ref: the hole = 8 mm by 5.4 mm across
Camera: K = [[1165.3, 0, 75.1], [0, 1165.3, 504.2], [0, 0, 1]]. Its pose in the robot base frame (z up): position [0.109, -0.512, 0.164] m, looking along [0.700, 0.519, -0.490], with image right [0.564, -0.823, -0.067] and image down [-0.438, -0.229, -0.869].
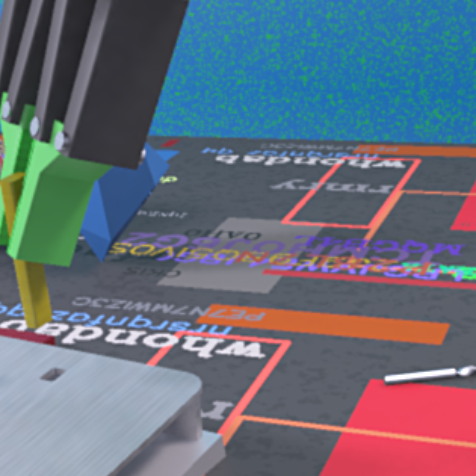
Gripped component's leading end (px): (39, 322)
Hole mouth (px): (53, 374)
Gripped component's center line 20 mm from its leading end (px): (27, 257)
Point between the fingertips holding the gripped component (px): (28, 252)
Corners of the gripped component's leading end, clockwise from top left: (25, 326), (41, 316), (54, 318), (38, 329)
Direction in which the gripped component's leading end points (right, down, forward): [0.15, 0.84, 0.53]
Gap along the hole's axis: 18.4 mm
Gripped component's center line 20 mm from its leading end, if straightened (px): (29, 258)
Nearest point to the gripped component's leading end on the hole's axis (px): (44, 318)
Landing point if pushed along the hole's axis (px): (48, 378)
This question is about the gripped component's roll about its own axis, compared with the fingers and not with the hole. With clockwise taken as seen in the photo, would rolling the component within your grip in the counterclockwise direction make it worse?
Yes
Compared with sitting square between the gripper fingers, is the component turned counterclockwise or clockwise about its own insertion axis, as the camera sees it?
Counterclockwise
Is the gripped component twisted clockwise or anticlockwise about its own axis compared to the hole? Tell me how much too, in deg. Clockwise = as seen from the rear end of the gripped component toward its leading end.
Can't tell exactly from this view: somewhere between 21° clockwise and 7° anticlockwise. I'd look again from closer, or from another side.
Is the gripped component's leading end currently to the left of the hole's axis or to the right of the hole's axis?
Left
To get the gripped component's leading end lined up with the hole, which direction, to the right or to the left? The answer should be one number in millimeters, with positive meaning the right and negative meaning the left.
1.7
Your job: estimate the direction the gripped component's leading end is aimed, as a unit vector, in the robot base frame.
[0.09, -0.04, -1.00]
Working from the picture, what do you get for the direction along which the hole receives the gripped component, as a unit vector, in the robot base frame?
[0.10, 0.00, -1.00]
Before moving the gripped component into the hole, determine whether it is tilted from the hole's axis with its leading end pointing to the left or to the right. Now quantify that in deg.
1° right
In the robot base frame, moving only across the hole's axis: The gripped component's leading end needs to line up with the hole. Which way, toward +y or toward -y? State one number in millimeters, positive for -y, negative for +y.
0.0
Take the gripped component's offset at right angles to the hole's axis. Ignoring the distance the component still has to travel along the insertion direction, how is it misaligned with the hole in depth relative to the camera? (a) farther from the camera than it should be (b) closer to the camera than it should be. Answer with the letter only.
b
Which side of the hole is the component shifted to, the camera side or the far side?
The camera side, 2.1 mm.
